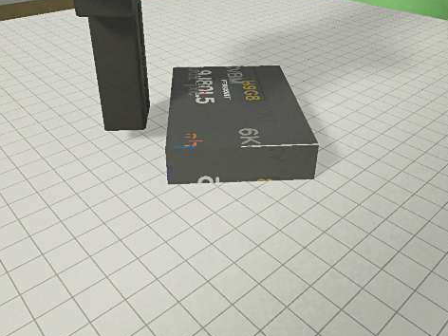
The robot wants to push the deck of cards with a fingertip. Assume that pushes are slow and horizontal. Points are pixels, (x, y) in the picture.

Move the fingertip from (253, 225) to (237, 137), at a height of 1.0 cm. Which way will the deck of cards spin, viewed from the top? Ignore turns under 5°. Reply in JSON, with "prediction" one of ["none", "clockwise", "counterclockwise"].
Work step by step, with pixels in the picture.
In the picture, it goes mostly up.
The center of mass is at (233, 114).
The push's line passes through the center of mass.
Pushing up, through the center of mass, slides it with almost no turn.
Answer: {"prediction": "none"}
